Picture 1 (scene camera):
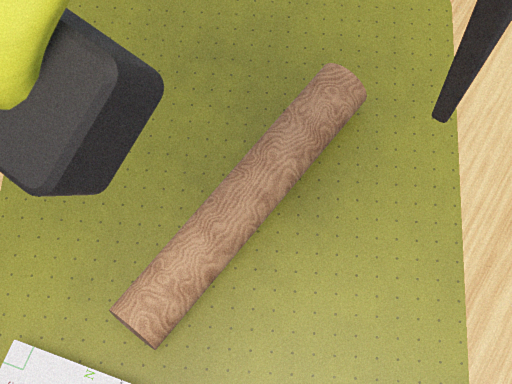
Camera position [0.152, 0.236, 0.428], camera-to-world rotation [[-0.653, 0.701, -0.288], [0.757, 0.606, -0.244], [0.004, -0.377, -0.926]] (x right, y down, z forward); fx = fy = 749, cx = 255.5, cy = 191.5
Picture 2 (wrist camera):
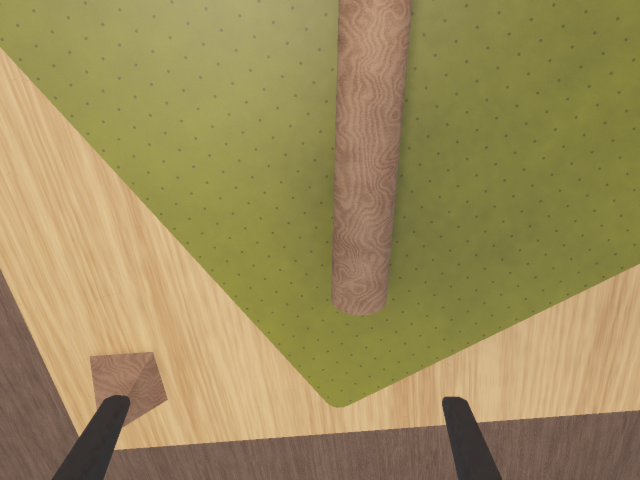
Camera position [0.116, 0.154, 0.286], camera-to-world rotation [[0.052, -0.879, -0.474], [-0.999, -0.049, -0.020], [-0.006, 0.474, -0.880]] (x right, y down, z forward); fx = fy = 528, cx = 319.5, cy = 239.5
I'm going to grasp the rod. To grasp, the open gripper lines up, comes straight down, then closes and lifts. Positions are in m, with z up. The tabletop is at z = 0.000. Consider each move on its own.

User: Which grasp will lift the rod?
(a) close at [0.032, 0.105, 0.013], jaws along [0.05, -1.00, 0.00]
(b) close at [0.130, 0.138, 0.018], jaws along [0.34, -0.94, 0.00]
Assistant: (a)

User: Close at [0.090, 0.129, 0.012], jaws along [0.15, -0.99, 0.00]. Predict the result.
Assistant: It's held firmly, and lifts cleanly.

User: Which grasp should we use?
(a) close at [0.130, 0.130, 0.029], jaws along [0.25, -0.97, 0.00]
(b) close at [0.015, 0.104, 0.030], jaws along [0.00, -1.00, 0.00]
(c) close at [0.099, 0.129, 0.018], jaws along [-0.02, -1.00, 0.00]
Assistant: (c)

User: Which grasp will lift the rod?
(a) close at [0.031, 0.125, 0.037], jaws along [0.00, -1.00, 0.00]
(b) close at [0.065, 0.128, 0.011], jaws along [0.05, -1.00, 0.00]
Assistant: (b)

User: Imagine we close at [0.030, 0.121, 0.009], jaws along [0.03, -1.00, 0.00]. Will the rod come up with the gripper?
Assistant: Yes.

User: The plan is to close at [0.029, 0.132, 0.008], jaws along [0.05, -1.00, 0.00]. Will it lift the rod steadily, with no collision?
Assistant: Yes.
